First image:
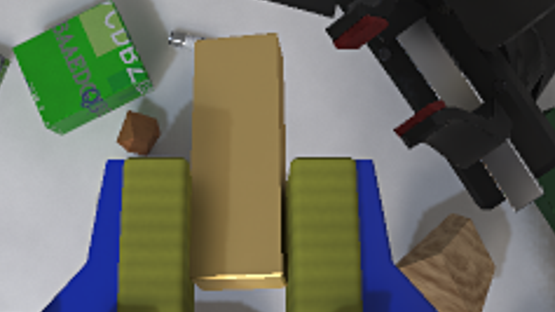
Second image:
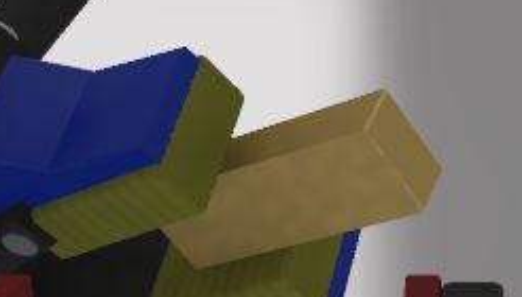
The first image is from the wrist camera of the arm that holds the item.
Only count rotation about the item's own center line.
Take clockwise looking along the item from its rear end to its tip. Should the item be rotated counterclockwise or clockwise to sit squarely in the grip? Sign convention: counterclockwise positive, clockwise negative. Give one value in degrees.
-10.3
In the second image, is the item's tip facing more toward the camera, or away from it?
Toward
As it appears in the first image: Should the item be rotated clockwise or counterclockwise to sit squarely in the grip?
Clockwise
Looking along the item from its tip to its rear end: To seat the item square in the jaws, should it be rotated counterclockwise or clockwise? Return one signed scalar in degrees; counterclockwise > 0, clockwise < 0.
10.3
